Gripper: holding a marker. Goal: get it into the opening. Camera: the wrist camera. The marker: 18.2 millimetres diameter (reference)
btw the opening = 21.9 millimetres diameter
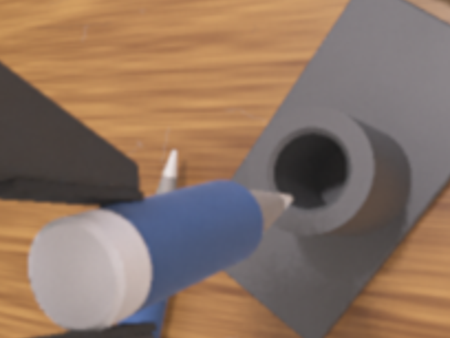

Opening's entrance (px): [307, 170]
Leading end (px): [288, 199]
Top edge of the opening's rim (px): [316, 132]
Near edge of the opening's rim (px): [345, 177]
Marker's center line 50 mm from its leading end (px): [201, 230]
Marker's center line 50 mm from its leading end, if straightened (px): [196, 187]
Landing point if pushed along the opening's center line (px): [319, 203]
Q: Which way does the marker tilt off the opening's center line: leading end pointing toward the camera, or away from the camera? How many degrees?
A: Away, 3 degrees
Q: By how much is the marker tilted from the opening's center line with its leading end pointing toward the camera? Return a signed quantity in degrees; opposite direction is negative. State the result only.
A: -3
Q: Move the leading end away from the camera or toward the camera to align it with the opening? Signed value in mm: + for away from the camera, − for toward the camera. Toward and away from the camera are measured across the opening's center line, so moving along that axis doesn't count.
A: 5.6
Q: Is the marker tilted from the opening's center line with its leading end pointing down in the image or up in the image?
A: Up
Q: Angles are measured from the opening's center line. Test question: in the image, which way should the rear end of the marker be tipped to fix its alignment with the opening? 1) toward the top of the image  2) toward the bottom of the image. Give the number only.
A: 1
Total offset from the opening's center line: 10.0 mm
